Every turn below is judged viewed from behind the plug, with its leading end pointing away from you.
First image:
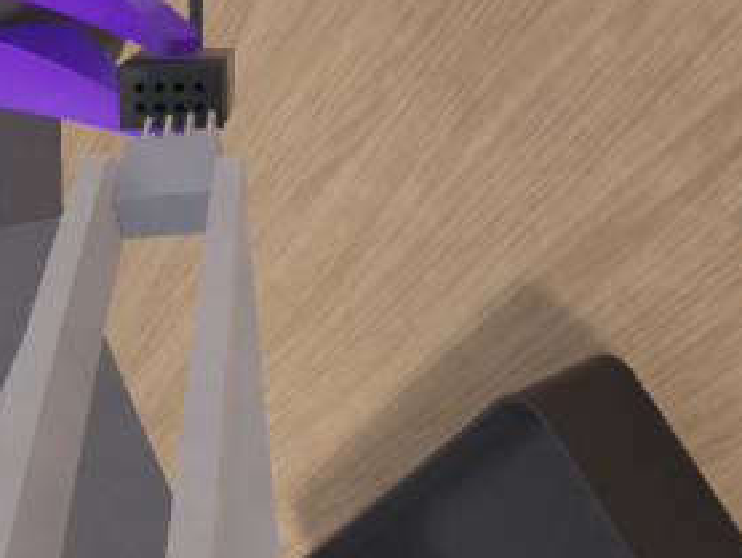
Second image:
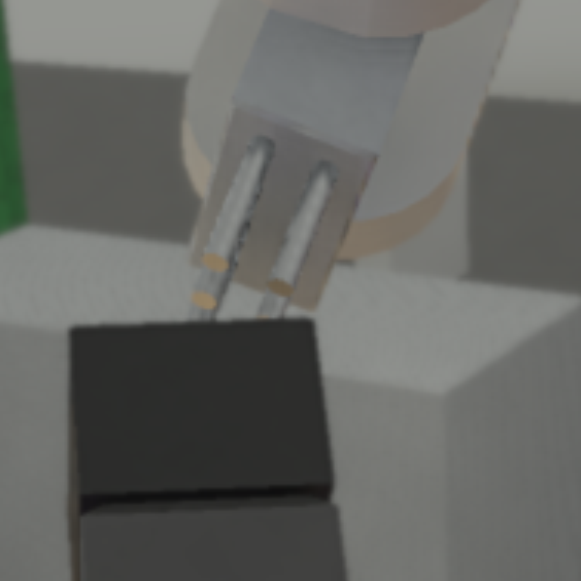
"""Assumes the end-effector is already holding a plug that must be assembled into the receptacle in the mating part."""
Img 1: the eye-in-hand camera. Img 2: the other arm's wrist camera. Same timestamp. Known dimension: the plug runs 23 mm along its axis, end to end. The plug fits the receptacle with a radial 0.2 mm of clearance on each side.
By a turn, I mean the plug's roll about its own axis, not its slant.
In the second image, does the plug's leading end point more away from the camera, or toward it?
toward

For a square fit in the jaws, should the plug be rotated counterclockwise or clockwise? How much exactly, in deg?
clockwise, 6 degrees
